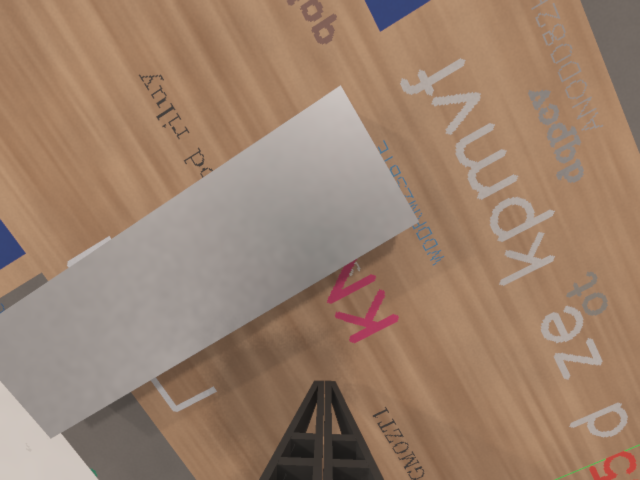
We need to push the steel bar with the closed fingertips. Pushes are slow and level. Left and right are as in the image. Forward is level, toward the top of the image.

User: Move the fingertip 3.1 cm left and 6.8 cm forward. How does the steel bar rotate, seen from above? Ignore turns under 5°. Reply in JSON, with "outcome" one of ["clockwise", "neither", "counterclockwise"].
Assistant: {"outcome": "counterclockwise"}
